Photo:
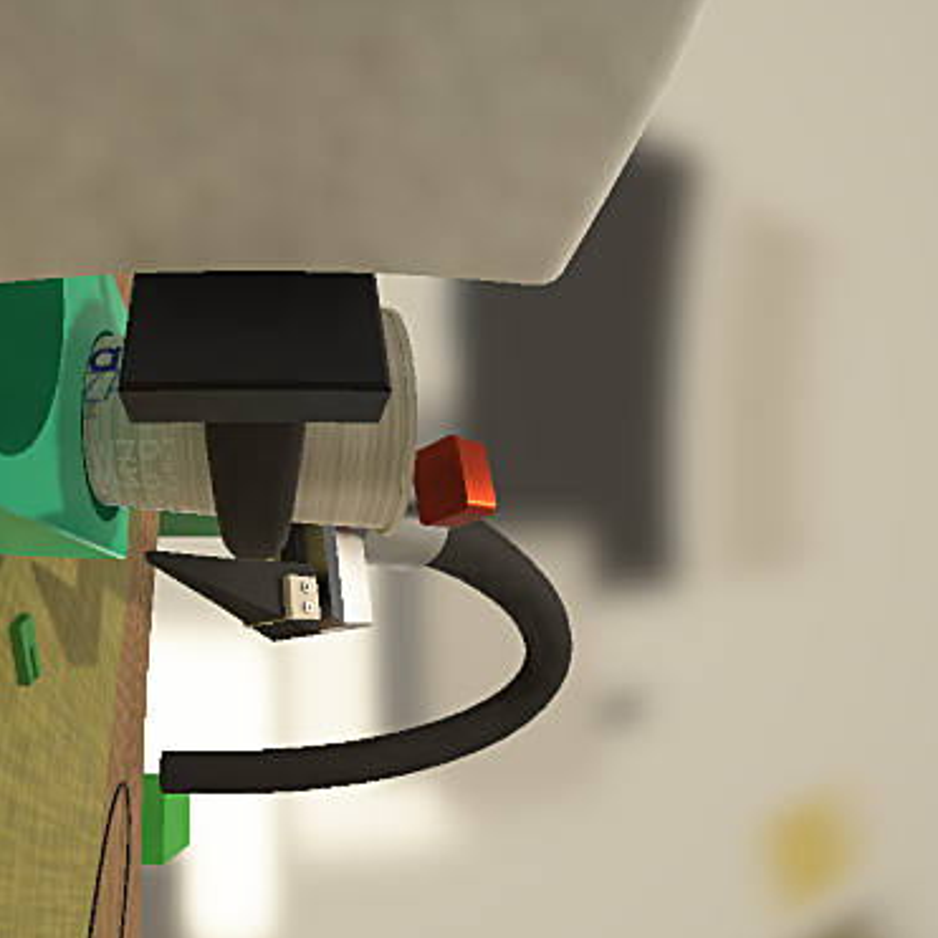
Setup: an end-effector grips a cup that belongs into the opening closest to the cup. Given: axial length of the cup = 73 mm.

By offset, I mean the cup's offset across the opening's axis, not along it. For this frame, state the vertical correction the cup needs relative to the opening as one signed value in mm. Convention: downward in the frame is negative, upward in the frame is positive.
-1.4 mm
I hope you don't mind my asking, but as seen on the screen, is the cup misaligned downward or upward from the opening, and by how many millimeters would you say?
Upward, 1.4 mm
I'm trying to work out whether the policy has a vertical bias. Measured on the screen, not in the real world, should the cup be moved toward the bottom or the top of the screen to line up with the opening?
Bottom
